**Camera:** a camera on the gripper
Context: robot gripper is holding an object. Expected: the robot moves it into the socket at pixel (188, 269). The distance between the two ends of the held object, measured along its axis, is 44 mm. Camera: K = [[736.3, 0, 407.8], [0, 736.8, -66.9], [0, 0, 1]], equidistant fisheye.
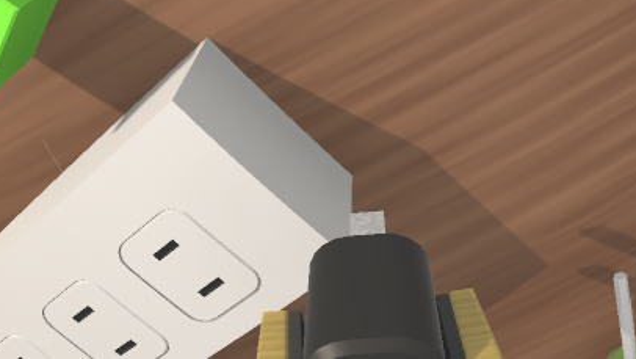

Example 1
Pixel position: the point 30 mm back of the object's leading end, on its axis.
[374, 345]
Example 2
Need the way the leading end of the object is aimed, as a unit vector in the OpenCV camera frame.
[-0.07, -0.20, 0.98]
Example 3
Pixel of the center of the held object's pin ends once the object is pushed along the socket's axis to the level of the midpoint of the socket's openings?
[369, 229]
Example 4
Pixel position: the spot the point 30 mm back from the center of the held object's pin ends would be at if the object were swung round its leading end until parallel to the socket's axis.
[373, 346]
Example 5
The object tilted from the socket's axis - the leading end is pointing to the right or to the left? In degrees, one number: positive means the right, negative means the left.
0
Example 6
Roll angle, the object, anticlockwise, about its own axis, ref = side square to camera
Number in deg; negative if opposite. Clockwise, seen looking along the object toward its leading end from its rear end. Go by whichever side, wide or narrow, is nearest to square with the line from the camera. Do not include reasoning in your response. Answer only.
3
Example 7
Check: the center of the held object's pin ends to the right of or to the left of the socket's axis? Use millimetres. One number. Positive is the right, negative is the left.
35.1
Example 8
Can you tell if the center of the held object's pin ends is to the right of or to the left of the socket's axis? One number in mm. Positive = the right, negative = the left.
35.1
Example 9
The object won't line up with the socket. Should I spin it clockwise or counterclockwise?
Spin it 38° counterclockwise.
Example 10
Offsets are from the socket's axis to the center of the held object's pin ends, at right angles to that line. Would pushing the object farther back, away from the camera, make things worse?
No
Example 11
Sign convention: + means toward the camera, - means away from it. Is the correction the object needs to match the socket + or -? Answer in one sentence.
The correction is -.
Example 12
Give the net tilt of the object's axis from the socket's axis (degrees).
1 degree
